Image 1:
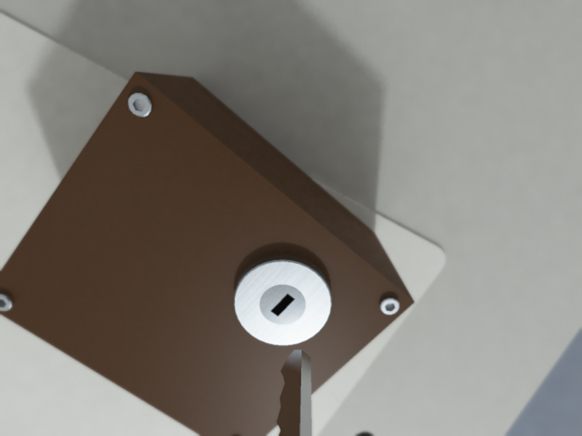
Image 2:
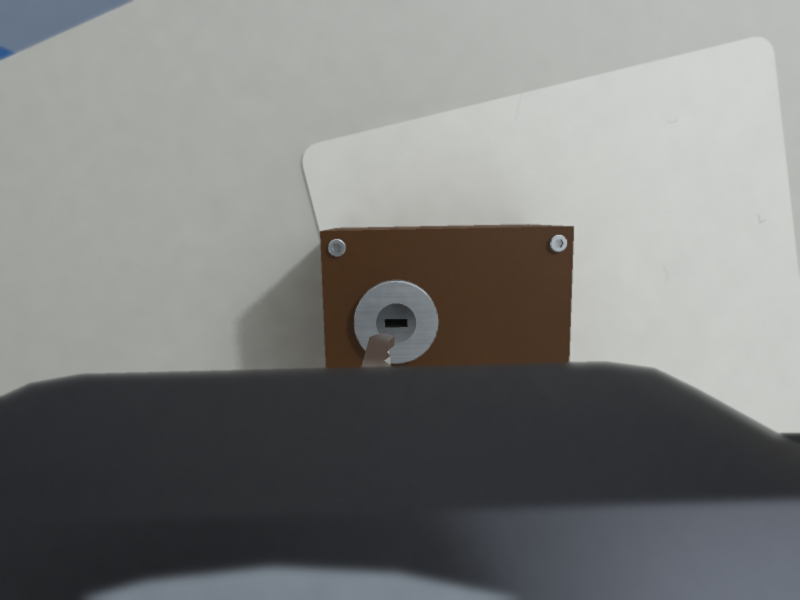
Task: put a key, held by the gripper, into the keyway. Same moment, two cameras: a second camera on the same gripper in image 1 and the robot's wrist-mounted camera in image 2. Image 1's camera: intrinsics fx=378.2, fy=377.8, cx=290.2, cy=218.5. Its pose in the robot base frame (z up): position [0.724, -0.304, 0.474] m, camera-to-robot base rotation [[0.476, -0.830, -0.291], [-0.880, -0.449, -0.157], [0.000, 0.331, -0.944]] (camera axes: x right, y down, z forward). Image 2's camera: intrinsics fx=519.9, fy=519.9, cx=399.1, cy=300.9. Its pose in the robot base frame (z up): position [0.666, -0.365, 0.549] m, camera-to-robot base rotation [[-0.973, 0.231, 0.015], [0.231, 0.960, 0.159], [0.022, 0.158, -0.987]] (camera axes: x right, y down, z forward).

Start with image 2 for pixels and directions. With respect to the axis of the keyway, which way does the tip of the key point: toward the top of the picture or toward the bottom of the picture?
up
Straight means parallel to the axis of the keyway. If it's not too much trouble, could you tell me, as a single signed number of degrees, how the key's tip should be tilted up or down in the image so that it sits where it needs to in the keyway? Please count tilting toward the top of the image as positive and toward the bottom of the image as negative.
-6°
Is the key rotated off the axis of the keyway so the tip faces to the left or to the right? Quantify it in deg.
3° right
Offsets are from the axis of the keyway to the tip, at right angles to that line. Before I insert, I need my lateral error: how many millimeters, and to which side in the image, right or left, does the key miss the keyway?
4 mm, left
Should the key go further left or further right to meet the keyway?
right
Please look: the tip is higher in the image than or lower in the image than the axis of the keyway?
higher
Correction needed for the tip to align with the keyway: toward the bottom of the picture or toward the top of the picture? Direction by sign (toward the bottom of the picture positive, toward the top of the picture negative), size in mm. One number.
1
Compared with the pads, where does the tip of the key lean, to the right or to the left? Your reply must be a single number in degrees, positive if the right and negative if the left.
3
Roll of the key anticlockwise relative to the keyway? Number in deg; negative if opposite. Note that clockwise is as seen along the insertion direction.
0
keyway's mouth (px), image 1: [282, 305]
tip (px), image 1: [295, 356]
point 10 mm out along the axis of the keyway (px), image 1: [281, 325]
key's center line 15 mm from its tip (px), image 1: [292, 404]
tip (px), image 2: [383, 337]
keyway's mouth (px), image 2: [396, 323]
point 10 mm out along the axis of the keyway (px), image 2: [396, 329]
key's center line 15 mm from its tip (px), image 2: [379, 356]
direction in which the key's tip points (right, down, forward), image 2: [0.03, -0.26, 0.97]
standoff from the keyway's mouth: 25 mm
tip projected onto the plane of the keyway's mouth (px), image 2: [384, 320]
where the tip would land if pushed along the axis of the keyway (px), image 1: [294, 297]
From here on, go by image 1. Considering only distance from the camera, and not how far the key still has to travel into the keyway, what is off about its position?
It is too close to the camera
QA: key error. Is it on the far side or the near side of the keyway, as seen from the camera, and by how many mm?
Near side, 2 mm
